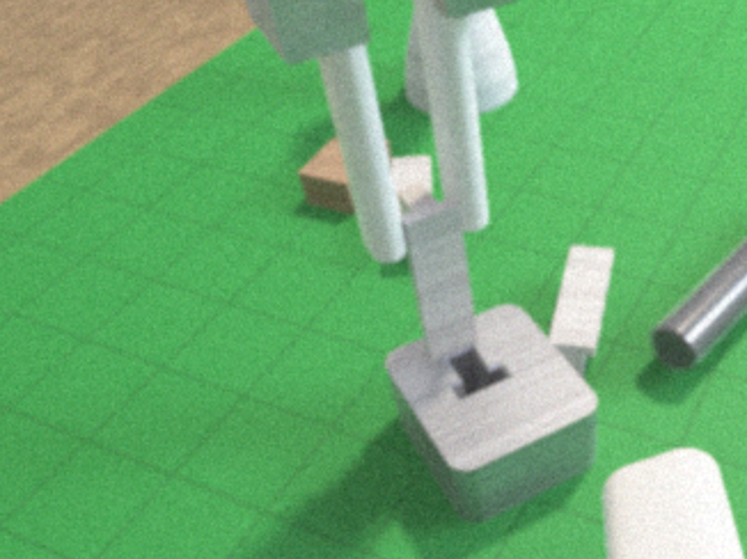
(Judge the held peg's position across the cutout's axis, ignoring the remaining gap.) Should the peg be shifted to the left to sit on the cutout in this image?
No

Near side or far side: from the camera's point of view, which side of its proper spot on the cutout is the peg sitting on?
Far side
